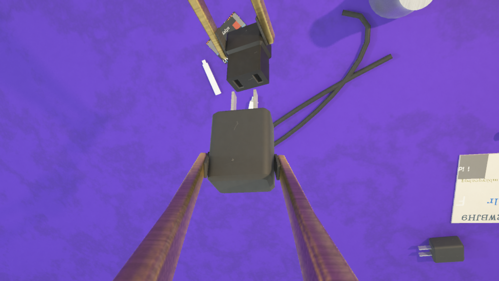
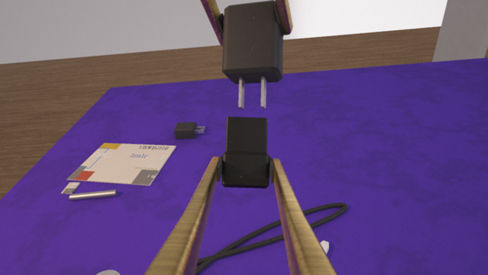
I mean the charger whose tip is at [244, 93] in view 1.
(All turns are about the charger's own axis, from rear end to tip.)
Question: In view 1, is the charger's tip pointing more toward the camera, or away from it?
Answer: away
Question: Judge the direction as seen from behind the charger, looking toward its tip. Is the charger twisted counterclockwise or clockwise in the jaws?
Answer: counterclockwise
